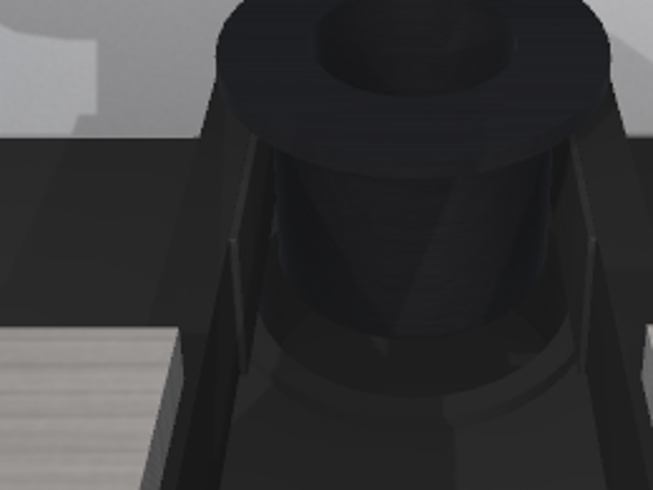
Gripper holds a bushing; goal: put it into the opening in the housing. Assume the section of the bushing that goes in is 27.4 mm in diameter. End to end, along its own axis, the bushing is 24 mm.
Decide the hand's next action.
It's lined up and straight, so guide it straight in.

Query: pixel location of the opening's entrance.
[413, 273]

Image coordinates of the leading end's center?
[412, 240]

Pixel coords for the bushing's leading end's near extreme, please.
[412, 339]

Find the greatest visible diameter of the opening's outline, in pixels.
317

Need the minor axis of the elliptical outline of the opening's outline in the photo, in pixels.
220

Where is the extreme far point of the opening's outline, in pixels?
[413, 176]

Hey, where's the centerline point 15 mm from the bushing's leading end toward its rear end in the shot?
[413, 118]

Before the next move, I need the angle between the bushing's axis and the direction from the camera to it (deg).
49

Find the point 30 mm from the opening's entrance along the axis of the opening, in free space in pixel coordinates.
[413, 20]

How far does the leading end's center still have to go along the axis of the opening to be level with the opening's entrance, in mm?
4 mm

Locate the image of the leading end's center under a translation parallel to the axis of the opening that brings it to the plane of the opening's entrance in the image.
[412, 267]

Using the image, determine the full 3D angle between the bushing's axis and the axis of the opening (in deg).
1
